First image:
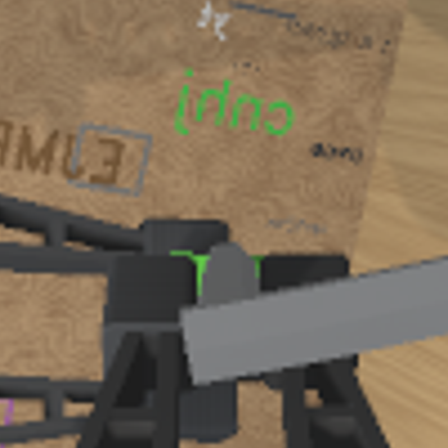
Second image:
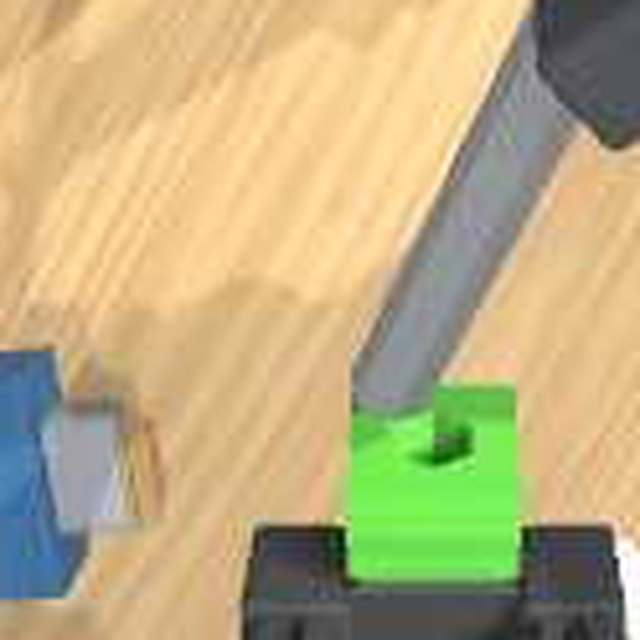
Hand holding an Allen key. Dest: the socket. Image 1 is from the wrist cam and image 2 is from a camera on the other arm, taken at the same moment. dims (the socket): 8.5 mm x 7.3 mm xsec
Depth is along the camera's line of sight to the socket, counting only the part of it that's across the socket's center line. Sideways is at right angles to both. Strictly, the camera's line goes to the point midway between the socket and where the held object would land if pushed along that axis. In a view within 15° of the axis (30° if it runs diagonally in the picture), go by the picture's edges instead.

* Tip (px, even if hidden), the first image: x=228, y=265
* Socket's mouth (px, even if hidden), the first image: x=227, y=303
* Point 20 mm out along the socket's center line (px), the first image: x=248, y=267
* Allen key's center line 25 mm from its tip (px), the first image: x=229, y=280
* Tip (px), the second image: x=384, y=394
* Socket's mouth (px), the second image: x=433, y=439
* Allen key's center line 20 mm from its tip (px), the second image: x=464, y=241
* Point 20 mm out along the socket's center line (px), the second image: x=433, y=261
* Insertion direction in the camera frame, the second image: [0.00, 0.91, 0.41]
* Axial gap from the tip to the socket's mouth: 5.8 mm
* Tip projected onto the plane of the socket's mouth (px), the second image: x=385, y=442
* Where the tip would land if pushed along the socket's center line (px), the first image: x=223, y=275
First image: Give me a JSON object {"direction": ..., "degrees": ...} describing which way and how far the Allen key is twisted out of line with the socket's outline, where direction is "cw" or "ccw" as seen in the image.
{"direction": "ccw", "degrees": 9.7}
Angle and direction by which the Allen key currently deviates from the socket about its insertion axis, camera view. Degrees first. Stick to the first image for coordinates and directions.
9.7° counterclockwise
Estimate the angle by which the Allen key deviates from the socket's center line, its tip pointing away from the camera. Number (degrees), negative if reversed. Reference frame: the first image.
22.3
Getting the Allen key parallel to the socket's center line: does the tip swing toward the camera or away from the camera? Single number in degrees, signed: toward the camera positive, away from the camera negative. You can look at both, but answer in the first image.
22.3
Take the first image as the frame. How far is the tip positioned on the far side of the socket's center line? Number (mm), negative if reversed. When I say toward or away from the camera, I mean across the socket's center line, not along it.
3.6
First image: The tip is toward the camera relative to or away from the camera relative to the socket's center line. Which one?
Away
